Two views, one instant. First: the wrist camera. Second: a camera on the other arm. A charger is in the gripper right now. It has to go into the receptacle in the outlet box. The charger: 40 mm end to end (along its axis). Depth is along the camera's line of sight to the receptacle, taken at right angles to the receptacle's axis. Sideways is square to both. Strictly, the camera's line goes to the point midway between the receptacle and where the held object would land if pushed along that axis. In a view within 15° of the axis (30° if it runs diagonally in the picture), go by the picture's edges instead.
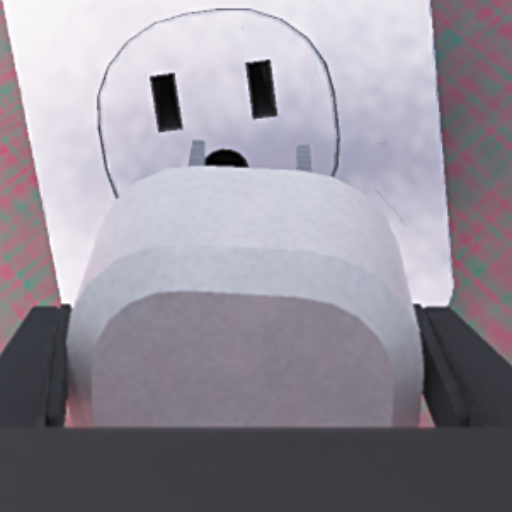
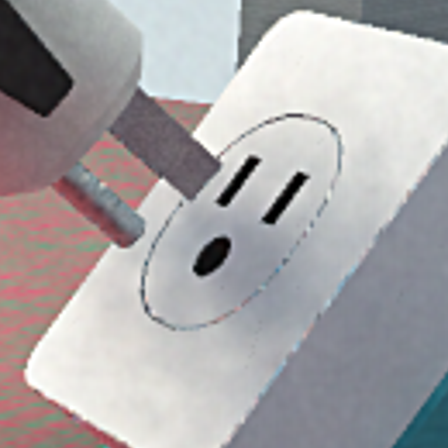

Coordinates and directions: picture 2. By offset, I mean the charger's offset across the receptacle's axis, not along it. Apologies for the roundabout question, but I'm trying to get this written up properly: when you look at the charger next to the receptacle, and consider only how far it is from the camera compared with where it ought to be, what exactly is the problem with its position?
It's too close to the camera
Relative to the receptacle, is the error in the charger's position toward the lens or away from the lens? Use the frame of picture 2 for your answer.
Toward the lens
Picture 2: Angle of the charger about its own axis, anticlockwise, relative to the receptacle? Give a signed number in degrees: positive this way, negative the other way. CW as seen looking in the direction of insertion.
-8.5
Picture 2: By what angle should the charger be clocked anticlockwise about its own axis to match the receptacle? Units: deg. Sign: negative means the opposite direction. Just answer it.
+8.5
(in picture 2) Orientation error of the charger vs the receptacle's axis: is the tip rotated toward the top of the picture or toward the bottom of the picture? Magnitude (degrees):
1.1 degrees down
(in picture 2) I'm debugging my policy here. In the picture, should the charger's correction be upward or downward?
Upward
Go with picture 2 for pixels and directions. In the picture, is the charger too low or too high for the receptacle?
It's too low in the picture.
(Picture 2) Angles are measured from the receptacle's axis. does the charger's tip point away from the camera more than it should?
no
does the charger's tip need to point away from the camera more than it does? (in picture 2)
yes
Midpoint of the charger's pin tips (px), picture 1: (249, 203)
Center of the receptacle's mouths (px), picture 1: (218, 131)
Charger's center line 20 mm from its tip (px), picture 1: (245, 286)
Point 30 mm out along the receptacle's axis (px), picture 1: (236, 244)
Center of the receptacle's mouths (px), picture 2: (238, 220)
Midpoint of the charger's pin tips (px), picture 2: (165, 202)
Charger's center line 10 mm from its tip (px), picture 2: (111, 153)
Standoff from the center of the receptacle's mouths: 1.19 cm
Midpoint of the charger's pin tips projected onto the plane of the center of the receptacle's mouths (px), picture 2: (225, 253)
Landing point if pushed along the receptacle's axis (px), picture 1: (241, 162)
